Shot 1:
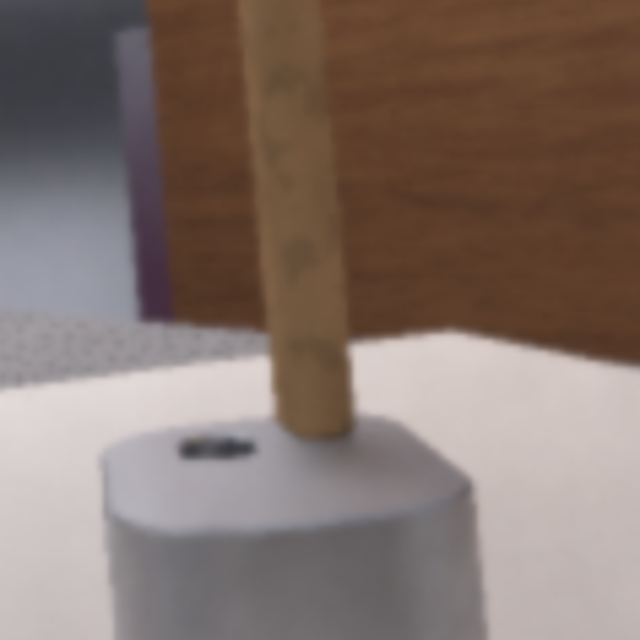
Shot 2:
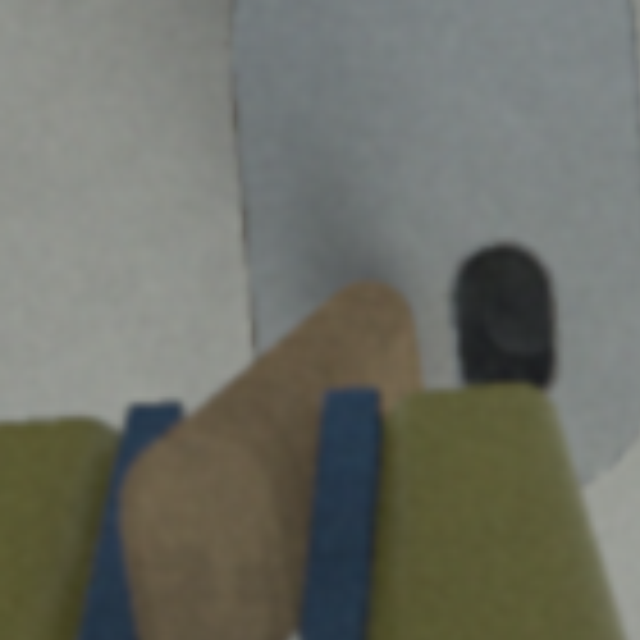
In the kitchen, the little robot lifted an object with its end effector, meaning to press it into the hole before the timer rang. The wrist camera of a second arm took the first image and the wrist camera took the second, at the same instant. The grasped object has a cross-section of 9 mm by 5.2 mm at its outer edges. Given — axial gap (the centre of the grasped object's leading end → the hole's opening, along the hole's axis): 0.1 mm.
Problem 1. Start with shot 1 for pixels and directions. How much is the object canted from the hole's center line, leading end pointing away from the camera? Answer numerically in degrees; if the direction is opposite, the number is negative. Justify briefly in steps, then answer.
If it were straight, the object would be seen about 80° from end-on
It's seen about 80° from end-on
Its rear end leans 80 - 80 = 0°
So: 0
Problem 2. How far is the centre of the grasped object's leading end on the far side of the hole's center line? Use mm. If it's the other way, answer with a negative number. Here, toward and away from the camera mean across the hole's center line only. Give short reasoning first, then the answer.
Leading end at [315, 431], hole at [218, 446]
Gap along the axis ≈ 0.1 mm
Pushed straight in, it lands at [316, 433]
Its miss has a component of 5.5 px further from the camera
Scale that way ≈ 2.61 px/mm
Offset = 5.5 / 2.61 = 2.1 mm
So: 2.1
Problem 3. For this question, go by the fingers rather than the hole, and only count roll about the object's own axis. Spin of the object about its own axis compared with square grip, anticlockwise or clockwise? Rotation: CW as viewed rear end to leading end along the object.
Anticlockwise
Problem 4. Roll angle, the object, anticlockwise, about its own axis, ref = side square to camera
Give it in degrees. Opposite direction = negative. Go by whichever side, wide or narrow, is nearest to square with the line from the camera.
13
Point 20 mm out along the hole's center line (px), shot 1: [195, 169]
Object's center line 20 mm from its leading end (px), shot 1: [292, 158]
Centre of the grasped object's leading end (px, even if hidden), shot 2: [374, 358]
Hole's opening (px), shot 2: [503, 327]
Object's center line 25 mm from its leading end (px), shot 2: [335, 406]
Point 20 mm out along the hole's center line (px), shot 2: [489, 360]
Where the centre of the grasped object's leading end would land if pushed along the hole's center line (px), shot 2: [374, 358]
